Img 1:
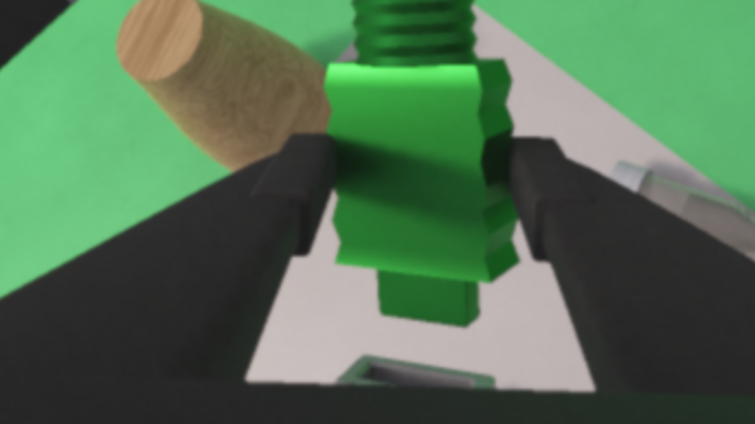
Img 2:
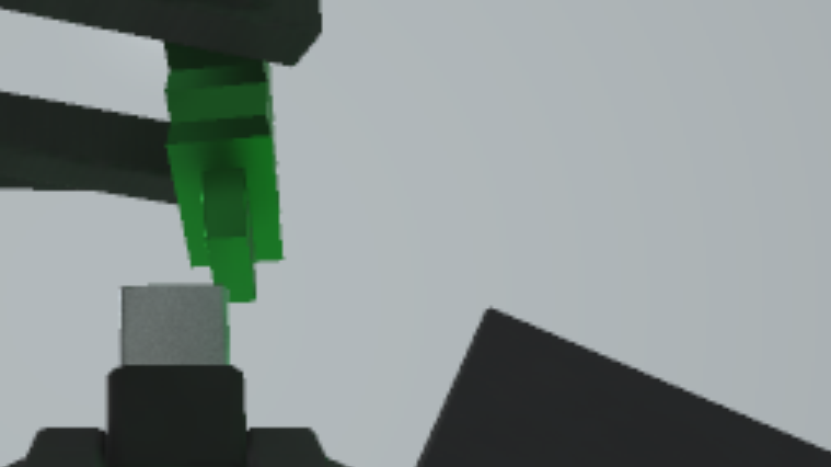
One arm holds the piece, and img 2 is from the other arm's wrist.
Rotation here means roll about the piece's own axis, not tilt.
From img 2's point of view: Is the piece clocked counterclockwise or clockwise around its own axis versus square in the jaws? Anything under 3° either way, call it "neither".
counterclockwise
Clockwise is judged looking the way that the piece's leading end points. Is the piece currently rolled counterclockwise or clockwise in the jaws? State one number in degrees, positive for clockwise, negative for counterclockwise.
+28
